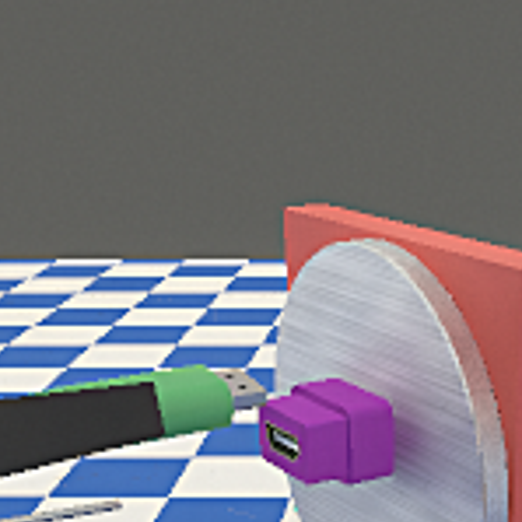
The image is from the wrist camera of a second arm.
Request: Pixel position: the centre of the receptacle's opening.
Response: [282, 442]
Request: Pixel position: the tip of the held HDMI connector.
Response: [253, 388]
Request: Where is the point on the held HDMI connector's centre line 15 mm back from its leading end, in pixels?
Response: [190, 399]
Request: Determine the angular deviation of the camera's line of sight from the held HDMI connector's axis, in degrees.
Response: 65.6
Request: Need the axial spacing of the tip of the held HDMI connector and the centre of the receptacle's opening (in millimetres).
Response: 6.5
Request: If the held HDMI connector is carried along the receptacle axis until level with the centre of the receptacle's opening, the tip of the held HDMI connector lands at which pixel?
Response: [280, 383]
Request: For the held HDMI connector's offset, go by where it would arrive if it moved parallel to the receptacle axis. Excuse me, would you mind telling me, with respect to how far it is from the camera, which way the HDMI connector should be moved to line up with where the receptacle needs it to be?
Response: Farther from the camera
